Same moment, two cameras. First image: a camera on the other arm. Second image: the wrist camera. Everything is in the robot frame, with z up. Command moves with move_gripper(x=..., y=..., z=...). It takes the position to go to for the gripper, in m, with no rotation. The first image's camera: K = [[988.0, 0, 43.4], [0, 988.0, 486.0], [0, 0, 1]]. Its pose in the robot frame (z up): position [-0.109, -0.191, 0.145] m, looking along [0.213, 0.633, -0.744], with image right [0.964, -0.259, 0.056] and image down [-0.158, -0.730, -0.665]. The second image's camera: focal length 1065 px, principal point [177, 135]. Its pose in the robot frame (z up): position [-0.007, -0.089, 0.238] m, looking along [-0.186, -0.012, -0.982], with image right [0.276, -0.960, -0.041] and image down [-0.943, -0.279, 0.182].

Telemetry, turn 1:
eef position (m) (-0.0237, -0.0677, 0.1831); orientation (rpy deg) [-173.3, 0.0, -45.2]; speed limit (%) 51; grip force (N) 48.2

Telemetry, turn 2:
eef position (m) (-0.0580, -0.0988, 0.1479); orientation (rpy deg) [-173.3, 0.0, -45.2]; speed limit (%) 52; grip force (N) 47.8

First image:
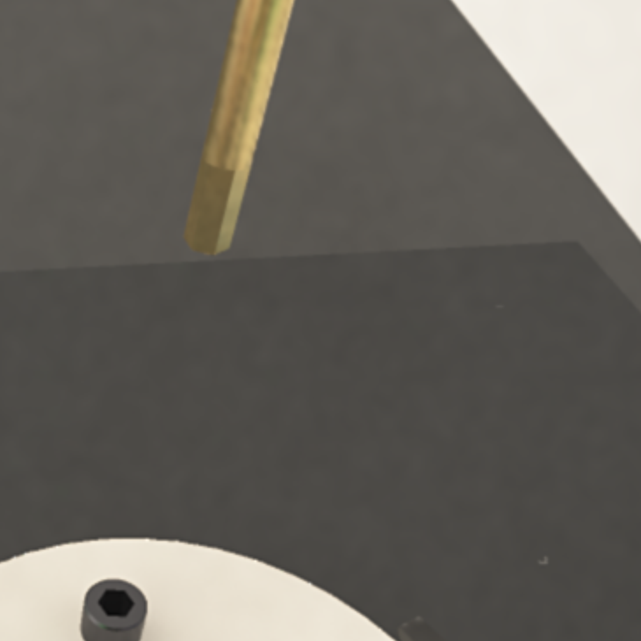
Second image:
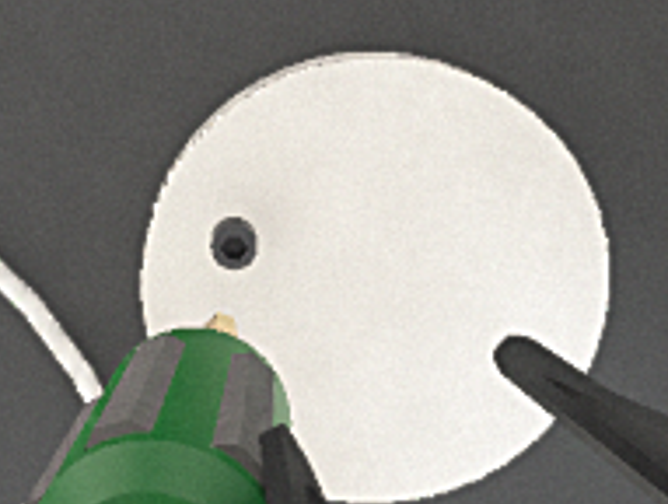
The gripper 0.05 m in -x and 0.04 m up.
move_gripper(x=-0.1080, y=-0.0988, z=0.1879)
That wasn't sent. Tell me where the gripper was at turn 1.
(-0.0237, -0.0677, 0.1831)
